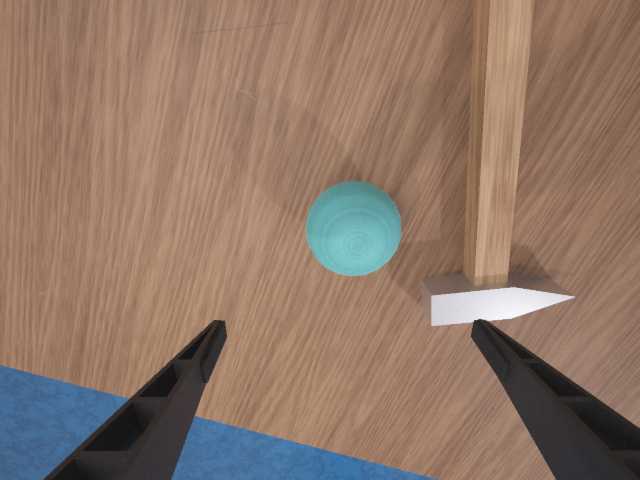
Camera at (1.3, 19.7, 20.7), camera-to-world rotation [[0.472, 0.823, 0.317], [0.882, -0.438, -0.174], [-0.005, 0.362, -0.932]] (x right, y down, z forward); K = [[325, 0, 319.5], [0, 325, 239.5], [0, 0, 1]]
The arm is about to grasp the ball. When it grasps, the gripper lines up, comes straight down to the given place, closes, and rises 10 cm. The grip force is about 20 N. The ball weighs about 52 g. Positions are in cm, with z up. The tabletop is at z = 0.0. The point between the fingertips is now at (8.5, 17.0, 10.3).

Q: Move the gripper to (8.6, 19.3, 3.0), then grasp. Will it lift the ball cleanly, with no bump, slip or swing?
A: Yes.

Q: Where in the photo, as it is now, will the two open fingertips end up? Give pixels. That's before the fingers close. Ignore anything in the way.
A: (293, 236) and (456, 235)

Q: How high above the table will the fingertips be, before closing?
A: 3.0 cm
